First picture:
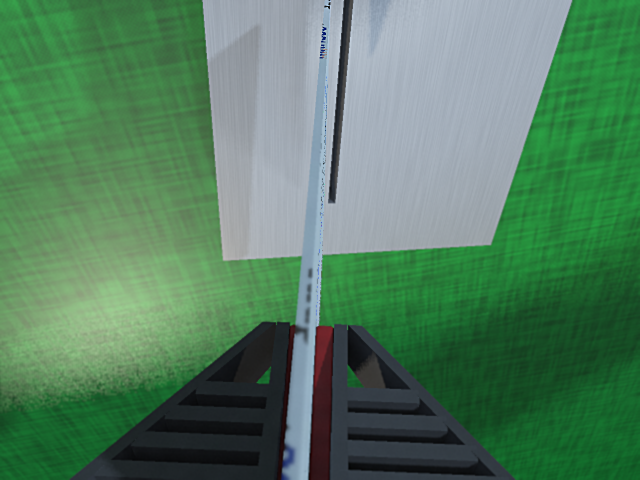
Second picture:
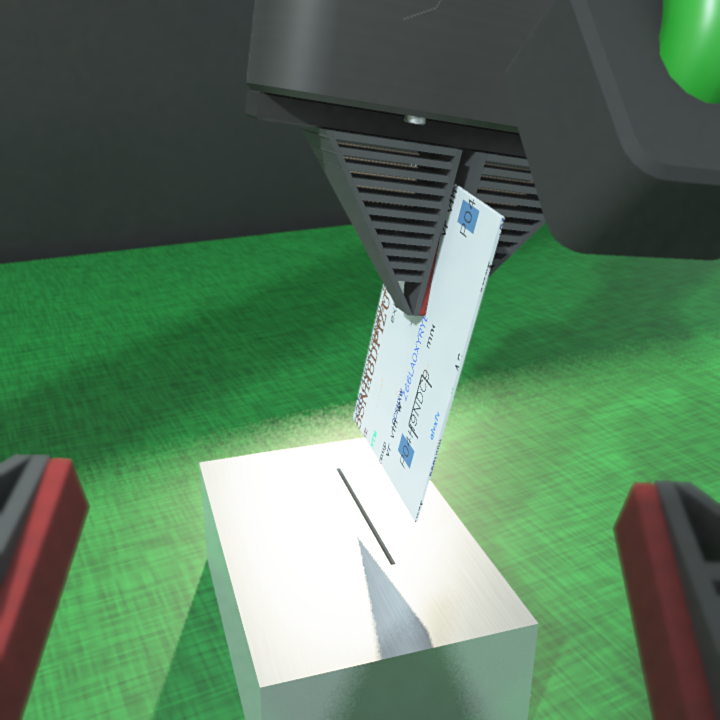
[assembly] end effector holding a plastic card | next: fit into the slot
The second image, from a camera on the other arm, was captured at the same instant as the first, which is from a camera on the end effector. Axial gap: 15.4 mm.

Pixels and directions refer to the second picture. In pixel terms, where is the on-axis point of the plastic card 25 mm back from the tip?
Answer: (400, 393)
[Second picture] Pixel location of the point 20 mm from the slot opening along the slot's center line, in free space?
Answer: (363, 453)
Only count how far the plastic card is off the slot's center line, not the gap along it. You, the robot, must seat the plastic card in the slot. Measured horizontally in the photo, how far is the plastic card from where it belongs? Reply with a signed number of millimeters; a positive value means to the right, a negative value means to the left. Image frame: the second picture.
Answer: +6 mm
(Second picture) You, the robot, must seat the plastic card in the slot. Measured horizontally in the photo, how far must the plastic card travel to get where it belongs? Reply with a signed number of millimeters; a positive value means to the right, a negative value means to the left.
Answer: -6 mm
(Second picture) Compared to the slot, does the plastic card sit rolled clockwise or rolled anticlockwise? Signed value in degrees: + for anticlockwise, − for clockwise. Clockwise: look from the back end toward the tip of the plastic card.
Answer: 1
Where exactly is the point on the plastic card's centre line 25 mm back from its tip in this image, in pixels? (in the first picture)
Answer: (318, 222)
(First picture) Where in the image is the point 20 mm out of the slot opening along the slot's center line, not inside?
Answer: (357, 160)
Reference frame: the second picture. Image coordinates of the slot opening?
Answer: (363, 511)
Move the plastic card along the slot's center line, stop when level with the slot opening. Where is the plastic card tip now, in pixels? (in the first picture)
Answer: (313, 98)
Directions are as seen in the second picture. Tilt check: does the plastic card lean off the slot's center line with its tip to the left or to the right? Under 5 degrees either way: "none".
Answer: Left
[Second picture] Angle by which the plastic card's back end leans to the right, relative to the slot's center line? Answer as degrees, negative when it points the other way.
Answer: 11
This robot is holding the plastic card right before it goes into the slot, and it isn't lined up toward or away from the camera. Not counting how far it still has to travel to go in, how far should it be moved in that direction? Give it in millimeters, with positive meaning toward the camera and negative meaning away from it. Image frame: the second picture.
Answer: +1 mm
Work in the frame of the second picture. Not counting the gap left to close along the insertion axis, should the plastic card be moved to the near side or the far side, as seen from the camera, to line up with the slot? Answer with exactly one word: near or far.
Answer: near
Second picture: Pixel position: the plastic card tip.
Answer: (382, 466)
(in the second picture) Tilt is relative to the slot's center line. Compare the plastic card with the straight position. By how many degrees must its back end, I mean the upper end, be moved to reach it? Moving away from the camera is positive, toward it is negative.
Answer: +2°
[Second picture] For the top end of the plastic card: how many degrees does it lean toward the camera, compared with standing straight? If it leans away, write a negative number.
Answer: +2°
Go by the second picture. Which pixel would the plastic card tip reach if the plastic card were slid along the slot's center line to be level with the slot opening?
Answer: (381, 510)
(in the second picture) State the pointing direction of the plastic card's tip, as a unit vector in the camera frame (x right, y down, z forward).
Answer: [-0.20, 0.89, 0.42]
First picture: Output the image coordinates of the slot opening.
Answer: (340, 101)
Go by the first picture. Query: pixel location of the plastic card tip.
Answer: (323, 142)
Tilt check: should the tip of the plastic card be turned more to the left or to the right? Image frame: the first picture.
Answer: left
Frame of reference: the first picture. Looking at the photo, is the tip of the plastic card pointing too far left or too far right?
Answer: It's pointing too far right.
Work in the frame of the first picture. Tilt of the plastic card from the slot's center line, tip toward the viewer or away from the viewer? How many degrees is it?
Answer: 8 degrees away
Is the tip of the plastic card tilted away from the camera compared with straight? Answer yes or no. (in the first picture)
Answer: yes
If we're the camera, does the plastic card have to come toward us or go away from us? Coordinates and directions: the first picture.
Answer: away from us
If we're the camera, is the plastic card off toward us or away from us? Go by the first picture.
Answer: toward us
